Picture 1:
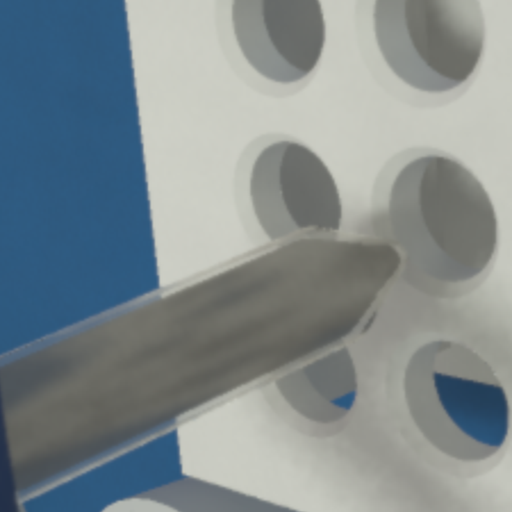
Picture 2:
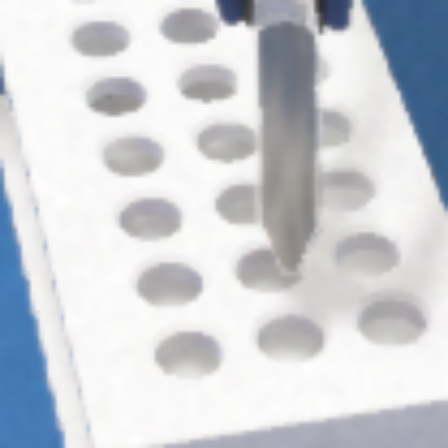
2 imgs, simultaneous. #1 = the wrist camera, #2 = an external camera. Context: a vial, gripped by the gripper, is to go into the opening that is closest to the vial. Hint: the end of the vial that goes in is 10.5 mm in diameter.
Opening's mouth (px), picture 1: [432, 222]
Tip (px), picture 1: [395, 254]
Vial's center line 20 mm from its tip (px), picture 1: [239, 324]
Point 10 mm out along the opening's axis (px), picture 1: [351, 255]
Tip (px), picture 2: [290, 270]
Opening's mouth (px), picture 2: [268, 265]
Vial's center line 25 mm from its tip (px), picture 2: [288, 148]
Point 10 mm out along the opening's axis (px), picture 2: [268, 219]
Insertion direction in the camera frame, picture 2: [0.02, 0.82, 0.58]
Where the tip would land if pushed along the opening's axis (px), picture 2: [290, 276]
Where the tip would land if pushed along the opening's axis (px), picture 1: [404, 251]
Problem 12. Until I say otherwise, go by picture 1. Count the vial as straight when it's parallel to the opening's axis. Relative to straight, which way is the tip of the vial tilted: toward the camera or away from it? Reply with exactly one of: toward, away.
away
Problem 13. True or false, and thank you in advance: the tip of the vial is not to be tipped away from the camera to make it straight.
True
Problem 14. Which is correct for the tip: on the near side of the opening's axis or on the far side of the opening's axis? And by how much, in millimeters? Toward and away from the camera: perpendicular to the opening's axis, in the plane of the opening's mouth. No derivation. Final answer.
4.2 mm to the far side
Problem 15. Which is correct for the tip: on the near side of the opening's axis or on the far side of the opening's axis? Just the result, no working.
Far side
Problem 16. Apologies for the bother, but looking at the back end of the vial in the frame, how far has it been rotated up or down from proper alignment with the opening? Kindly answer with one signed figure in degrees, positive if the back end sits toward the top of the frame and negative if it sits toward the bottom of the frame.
-1.6°
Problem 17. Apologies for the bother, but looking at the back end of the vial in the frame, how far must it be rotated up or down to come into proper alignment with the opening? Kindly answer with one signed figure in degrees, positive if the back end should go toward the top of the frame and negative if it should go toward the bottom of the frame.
+1.6°
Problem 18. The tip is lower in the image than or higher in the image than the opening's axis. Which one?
Lower
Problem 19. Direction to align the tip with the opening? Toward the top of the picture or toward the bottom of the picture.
Up
